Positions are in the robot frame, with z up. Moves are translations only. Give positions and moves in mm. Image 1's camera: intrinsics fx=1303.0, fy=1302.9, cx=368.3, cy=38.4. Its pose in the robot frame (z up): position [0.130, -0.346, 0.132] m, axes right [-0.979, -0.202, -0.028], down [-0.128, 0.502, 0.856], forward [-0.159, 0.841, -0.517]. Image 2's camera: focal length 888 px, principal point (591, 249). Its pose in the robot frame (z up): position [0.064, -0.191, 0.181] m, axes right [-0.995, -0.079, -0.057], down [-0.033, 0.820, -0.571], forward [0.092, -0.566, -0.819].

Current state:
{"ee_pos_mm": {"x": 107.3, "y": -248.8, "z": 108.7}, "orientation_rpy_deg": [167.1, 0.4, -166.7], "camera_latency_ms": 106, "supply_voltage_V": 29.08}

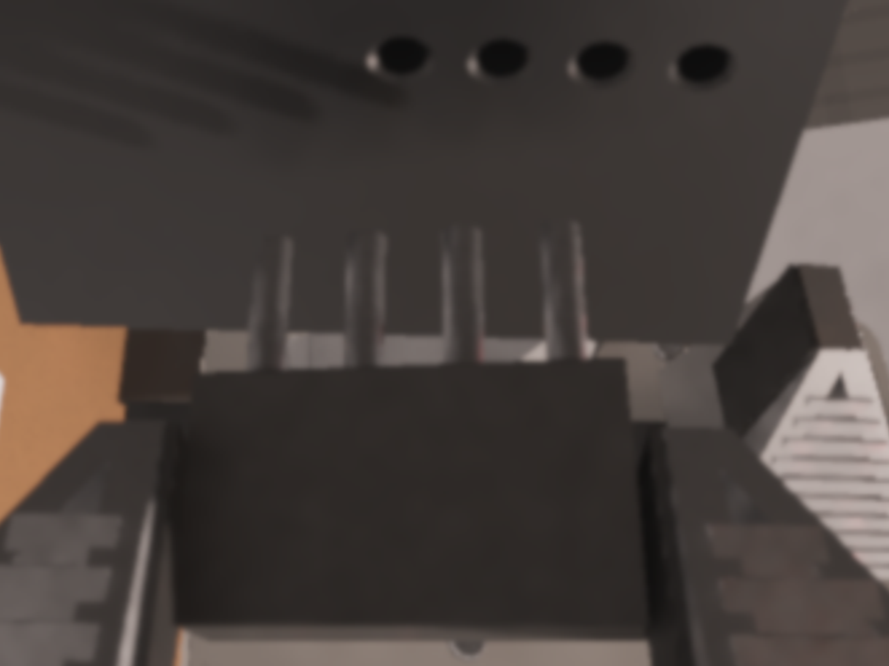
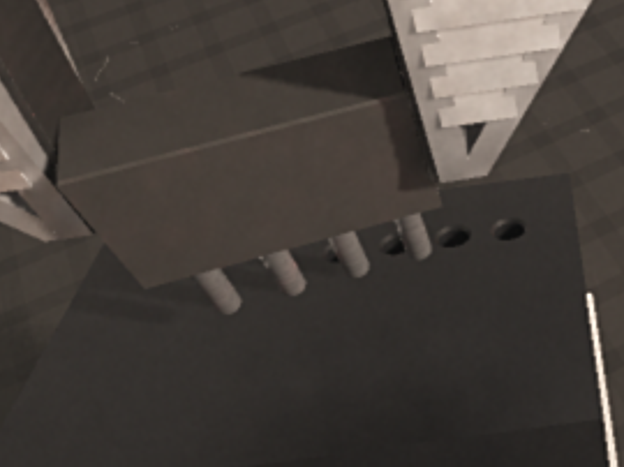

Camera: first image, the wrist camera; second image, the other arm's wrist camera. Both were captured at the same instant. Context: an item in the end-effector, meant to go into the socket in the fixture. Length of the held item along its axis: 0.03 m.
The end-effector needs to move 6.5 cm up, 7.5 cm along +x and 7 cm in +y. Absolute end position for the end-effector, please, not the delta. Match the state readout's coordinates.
{"x": 182.3, "y": -178.8, "z": 173.7}
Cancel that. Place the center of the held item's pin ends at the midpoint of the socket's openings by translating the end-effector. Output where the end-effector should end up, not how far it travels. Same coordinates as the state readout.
{"x": 99.2, "y": -262.0, "z": 98.6}
